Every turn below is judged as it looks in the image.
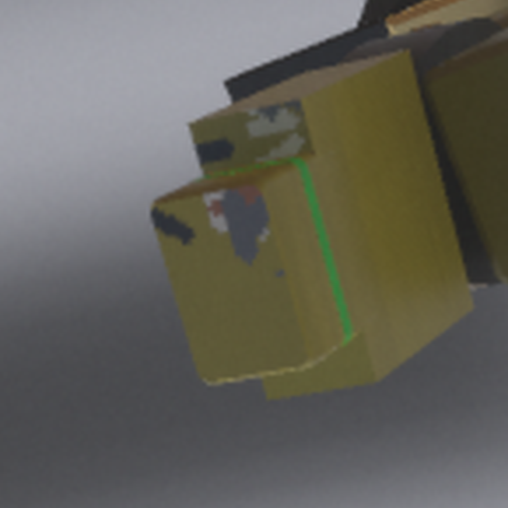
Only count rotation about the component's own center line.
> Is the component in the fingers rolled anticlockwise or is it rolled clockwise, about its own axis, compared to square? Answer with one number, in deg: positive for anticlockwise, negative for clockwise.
-8
